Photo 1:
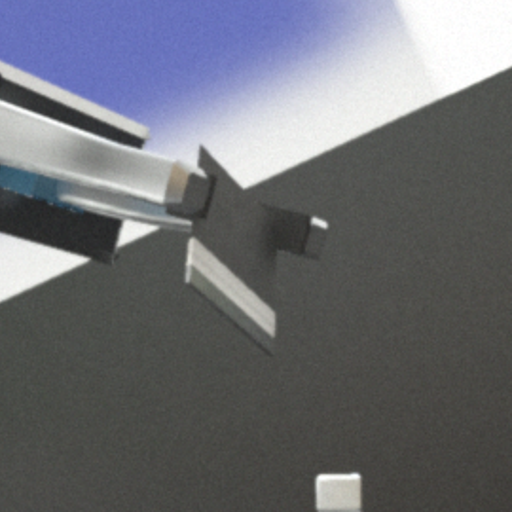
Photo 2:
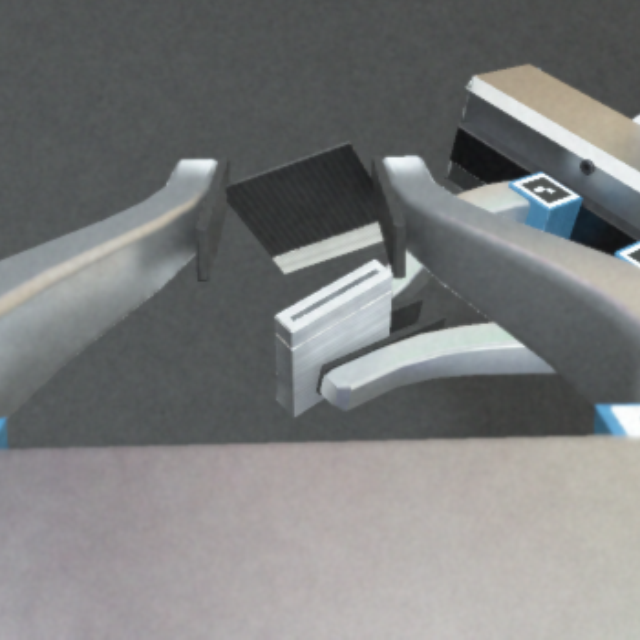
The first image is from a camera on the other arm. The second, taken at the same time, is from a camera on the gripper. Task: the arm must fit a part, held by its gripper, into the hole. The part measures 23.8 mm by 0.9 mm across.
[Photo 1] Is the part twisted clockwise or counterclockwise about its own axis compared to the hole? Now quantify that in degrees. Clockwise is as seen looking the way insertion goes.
clockwise, 33 degrees

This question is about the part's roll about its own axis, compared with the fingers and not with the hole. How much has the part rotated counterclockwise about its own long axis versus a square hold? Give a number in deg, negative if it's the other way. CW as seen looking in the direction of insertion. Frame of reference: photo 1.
7

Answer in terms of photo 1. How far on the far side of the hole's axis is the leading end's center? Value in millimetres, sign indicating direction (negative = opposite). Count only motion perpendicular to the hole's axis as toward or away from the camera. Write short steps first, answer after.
Photo 1: leading end at [231, 321], hole at [339, 482]
Photo 2: leading end at [349, 262], hole at [335, 293]
Let g be the gap along the axis, d the offset away from photo 1's camera, and s the offset to the right in photo 1
s ≈ -17.8 mm
In photo 1 it looks 28.8 mm out along the axis: 1.0 g - 0.07 d = 28.8
In photo 2 it looks 2.7 mm across the axis (right is positive): -0.74 d - 0.68 s = 2.7
Solving: g = 29.7 mm, d = 12.7 mm
So: 12.7

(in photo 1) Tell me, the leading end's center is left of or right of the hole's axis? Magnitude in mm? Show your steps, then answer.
Leading end at [231, 321], hole at [339, 482]
Gap along the axis ≈ 29.8 mm
Pushed straight in, it lands at [233, 489]
Its miss has a component of 105.7 px left
Scale that way ≈ 5.93 px/mm
Offset = 105.7 / 5.93 = 17.8 mm
So: left, 17.8 mm

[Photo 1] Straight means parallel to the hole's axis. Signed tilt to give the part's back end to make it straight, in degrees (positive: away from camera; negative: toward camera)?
-26°

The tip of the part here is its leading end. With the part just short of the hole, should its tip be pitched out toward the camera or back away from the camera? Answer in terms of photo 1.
Back away from the camera

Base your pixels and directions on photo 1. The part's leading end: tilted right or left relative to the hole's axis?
left

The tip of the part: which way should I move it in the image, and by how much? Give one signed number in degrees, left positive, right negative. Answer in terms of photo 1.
-2°
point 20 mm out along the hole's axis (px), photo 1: [337, 361]
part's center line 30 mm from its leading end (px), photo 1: [239, 198]
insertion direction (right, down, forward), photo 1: [0.02, 1.00, -0.06]
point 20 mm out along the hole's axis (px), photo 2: [336, 225]
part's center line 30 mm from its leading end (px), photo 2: [290, 176]
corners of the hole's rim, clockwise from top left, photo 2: [289, 316], [374, 268], [378, 271], [294, 320]
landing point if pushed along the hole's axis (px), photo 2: [347, 369]
